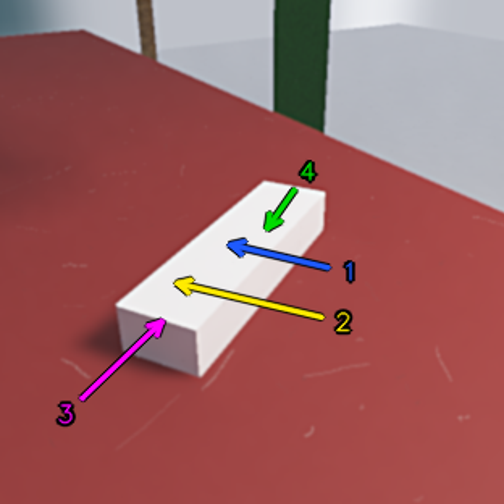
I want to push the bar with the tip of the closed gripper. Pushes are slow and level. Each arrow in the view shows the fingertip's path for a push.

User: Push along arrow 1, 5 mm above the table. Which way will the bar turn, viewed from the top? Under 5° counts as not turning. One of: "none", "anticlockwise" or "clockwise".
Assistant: anticlockwise
